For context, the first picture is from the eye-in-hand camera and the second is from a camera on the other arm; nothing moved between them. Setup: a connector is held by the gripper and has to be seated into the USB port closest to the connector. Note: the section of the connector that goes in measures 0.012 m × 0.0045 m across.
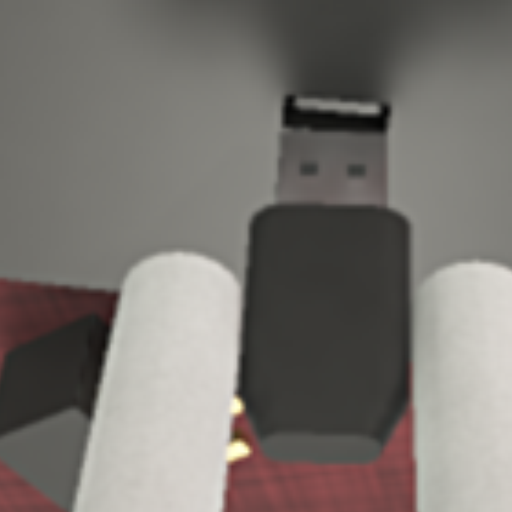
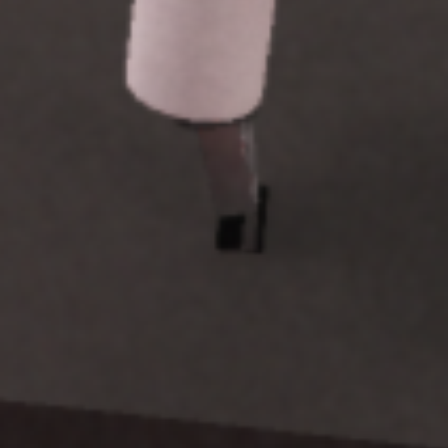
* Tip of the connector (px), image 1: [333, 143]
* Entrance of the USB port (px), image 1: [335, 116]
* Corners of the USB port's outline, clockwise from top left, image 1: [283, 94], [392, 104], [386, 137], [280, 127]
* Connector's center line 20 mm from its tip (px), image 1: [328, 291]
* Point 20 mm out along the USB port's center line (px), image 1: [332, 235]
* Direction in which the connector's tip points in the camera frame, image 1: [0.05, -0.74, 0.67]
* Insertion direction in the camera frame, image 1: [0.05, -0.59, 0.80]
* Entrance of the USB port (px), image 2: [242, 216]
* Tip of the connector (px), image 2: [236, 183]
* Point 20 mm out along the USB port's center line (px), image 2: [245, 52]
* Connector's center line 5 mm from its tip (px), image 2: [227, 142]
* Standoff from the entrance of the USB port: 4.0 mm
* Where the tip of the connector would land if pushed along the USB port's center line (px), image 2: [235, 215]
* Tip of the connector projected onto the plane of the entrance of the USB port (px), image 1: [334, 120]
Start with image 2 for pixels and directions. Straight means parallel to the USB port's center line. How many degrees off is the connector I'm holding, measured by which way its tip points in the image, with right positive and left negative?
11°
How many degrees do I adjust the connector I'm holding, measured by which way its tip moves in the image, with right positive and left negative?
-11°
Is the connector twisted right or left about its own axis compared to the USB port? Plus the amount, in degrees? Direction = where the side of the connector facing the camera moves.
5 degrees right
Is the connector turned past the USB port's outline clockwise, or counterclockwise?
counterclockwise
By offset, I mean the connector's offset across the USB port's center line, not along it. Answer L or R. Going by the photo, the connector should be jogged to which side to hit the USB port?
R
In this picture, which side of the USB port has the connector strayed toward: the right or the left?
It has strayed toward the left.
